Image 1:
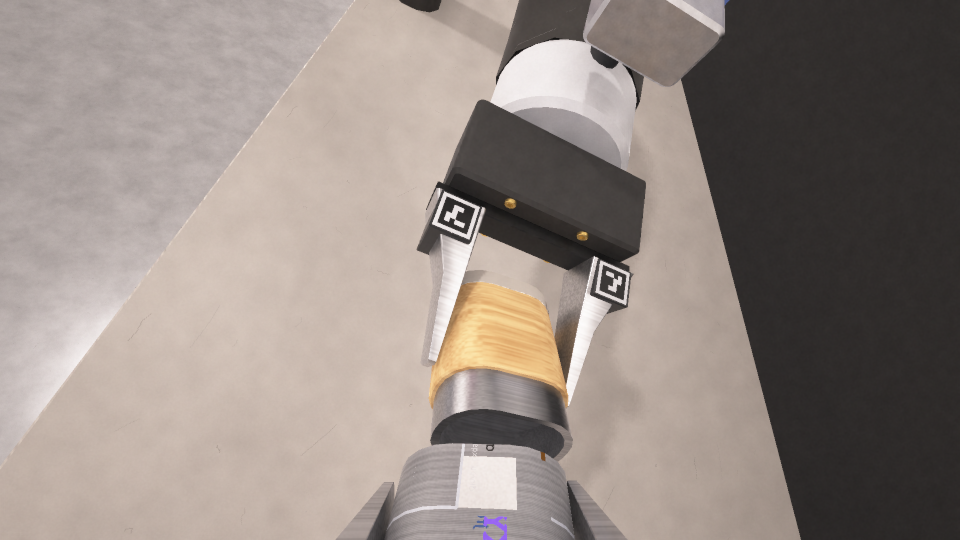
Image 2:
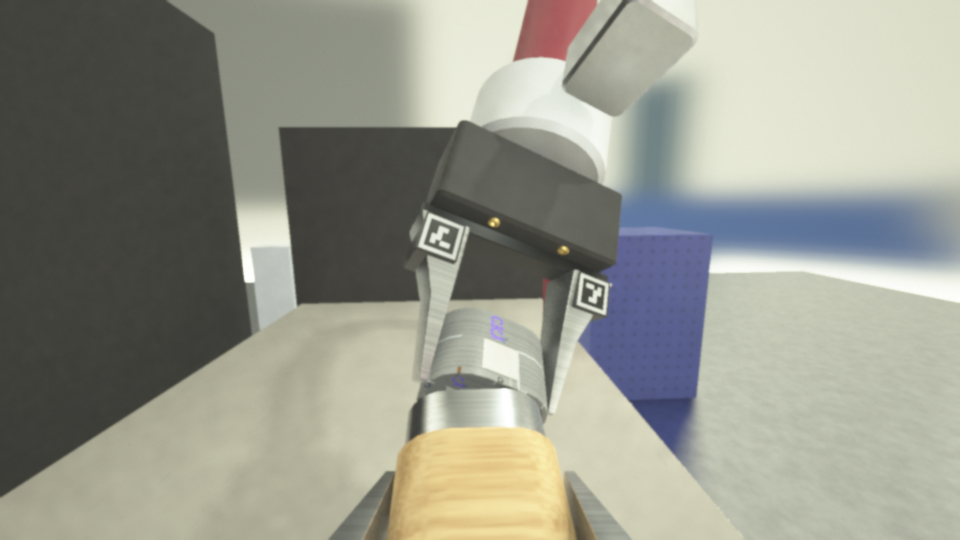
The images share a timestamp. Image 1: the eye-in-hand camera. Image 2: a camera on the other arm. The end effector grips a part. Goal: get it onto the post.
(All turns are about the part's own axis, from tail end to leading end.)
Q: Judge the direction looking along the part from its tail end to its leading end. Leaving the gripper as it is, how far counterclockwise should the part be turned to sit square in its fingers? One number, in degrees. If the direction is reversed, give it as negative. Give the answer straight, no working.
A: -3

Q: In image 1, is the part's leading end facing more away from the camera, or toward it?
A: away

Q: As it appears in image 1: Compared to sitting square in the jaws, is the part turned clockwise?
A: no

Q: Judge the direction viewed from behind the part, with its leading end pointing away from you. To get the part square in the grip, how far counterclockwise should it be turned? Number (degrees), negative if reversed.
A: -3

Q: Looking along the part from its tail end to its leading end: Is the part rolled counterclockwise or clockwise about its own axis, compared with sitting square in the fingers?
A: counterclockwise
